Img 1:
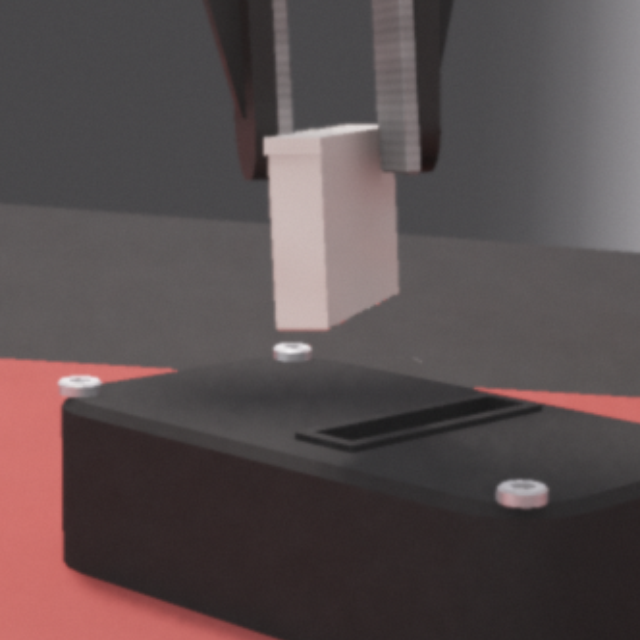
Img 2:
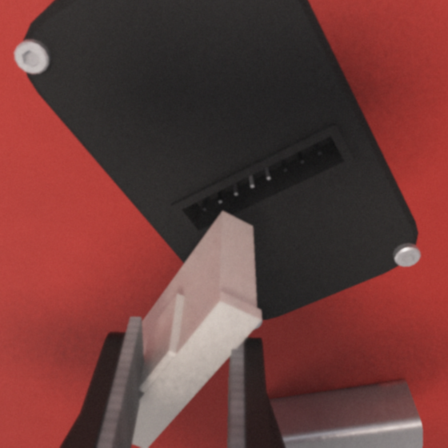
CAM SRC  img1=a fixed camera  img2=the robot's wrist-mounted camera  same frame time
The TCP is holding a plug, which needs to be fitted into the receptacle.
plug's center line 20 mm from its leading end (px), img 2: x=181, y=362
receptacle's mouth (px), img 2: x=261, y=186
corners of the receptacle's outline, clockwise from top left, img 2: x=181, y=209, x=330, y=135, x=344, y=161, x=198, y=230
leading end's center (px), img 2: x=190, y=280
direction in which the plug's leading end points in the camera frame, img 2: [0.02, -0.48, 0.87]
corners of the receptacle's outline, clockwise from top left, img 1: x=313, y=432, x=488, y=396, x=525, y=403, x=351, y=441
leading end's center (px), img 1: x=341, y=311
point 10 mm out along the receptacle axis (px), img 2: x=265, y=213
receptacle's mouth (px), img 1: x=423, y=417
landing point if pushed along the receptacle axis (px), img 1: x=339, y=438
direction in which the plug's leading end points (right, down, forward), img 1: [0.02, 0.98, 0.17]

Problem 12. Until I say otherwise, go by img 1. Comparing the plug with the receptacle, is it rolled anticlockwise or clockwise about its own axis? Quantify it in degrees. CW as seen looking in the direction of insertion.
anticlockwise, 29°

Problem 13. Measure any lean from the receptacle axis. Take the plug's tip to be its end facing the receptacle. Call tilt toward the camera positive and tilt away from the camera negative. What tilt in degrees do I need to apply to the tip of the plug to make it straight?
-2°
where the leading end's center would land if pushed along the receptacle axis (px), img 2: x=193, y=225

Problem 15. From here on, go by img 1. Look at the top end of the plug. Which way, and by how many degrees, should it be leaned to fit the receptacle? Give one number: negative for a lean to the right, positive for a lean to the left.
-3°

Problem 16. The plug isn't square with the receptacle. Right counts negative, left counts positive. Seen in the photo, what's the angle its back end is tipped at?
3°

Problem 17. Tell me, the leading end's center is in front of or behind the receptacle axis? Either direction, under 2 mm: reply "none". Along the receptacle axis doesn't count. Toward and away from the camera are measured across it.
in front
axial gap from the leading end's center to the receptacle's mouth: 17.5 mm
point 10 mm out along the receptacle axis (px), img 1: x=425, y=348

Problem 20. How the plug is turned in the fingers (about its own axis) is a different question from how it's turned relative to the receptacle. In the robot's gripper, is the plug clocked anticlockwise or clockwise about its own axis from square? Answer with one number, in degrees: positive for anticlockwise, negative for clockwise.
-29
